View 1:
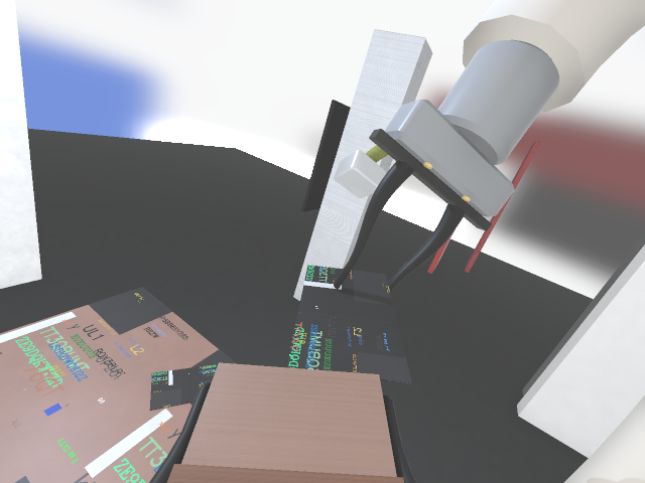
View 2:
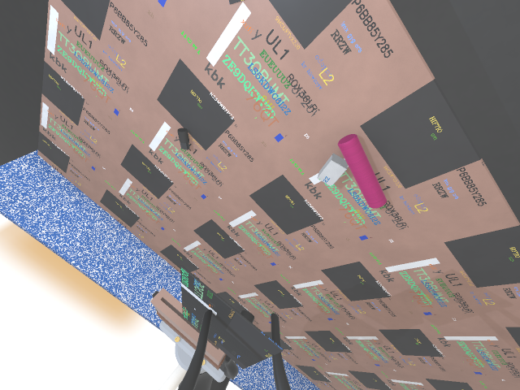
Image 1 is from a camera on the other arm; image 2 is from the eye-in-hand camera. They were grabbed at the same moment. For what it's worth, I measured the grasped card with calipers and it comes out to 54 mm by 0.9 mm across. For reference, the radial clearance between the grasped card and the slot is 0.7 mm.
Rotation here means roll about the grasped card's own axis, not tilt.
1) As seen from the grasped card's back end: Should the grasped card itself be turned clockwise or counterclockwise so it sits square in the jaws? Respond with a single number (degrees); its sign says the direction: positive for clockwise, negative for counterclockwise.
-32
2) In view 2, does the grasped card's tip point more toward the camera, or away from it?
away
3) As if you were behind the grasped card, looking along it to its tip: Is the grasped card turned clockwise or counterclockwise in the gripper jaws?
clockwise
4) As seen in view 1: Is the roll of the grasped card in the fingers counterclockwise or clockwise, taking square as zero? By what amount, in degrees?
counterclockwise, 32°
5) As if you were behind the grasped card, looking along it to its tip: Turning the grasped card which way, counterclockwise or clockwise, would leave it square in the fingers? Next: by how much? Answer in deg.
counterclockwise, 32°
